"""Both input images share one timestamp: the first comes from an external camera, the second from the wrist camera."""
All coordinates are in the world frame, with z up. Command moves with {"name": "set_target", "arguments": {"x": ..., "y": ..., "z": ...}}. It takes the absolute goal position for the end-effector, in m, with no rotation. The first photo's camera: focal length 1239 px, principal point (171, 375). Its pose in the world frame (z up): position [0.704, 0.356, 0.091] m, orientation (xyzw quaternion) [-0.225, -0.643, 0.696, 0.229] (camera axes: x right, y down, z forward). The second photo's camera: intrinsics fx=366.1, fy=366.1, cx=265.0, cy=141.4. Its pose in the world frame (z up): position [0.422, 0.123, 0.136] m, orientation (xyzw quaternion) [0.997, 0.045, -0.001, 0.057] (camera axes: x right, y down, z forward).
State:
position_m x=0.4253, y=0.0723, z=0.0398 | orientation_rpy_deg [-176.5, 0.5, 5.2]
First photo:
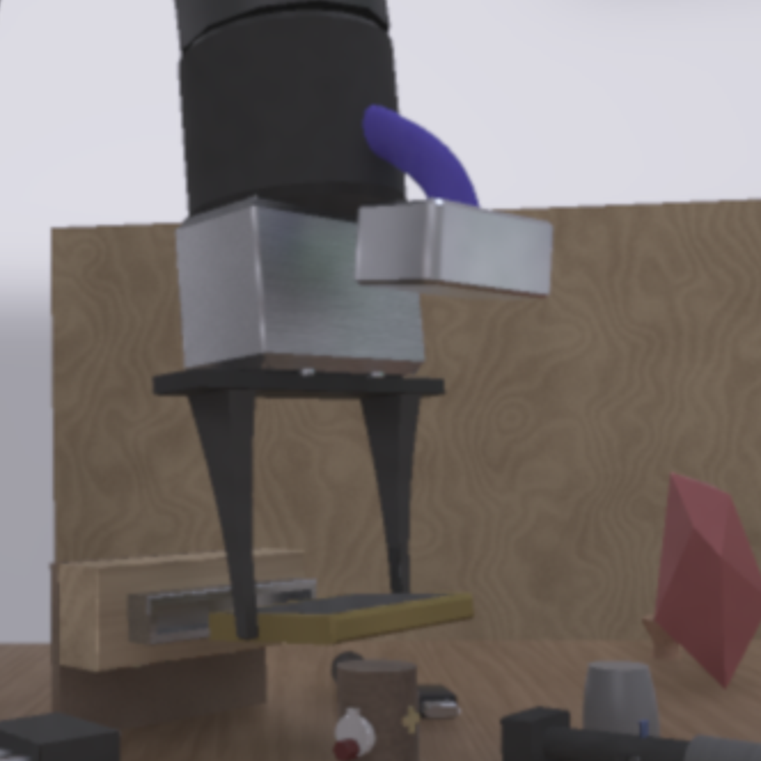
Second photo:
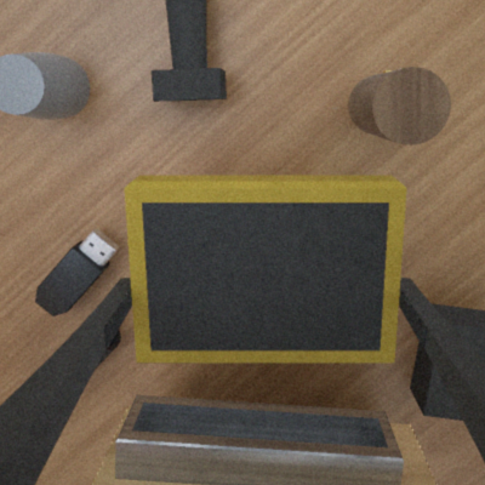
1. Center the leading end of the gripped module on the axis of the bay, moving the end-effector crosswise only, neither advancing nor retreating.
{"name": "set_target", "arguments": {"x": 0.4253, "y": 0.0723, "z": 0.0397}}
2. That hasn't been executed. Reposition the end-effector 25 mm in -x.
{"name": "set_target", "arguments": {"x": 0.4003, "y": 0.0723, "z": 0.0398}}
